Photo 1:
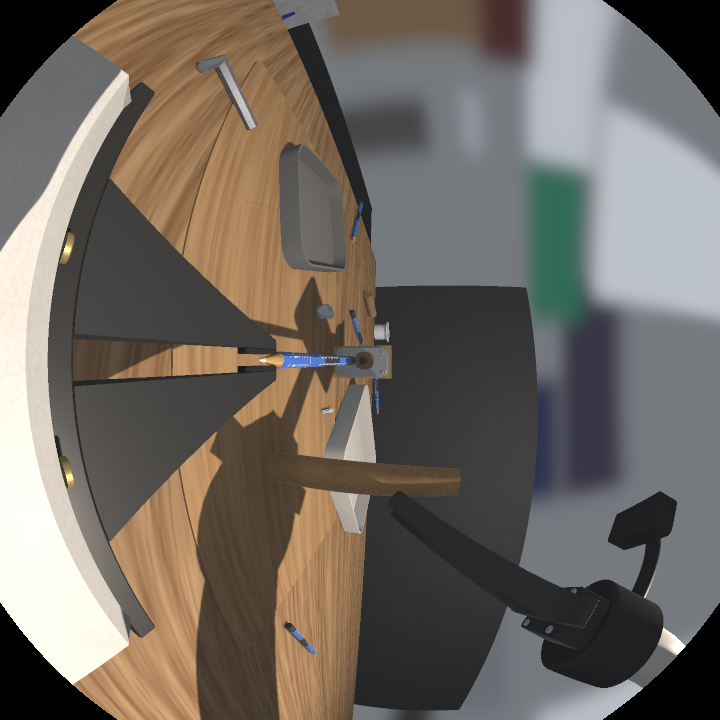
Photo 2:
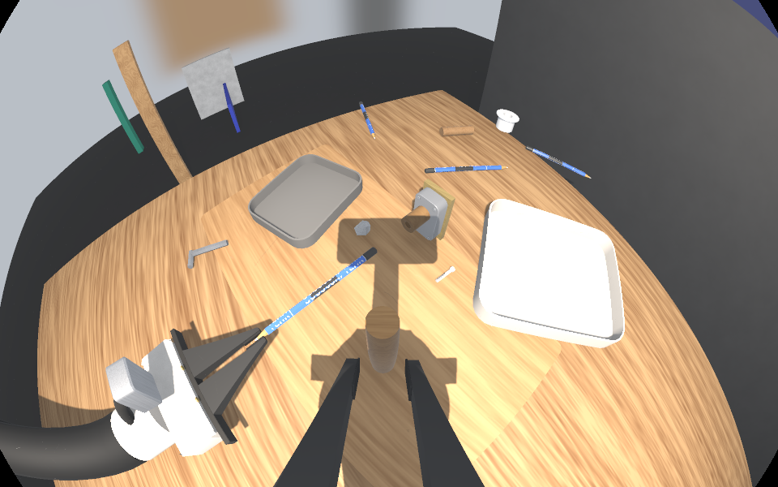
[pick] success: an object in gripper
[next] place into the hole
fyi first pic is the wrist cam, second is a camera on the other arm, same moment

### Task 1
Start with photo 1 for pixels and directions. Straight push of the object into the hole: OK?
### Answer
Yes. It's lined up and straight, so guide it straight in.
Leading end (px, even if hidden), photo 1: (352, 360)
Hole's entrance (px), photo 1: (362, 360)
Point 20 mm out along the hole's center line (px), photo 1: (358, 360)
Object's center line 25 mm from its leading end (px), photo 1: (344, 360)
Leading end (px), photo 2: (375, 249)
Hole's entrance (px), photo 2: (407, 225)
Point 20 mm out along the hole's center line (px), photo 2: (393, 235)
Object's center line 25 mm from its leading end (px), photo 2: (355, 264)
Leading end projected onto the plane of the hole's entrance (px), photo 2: (407, 225)
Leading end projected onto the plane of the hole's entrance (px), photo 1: (362, 360)
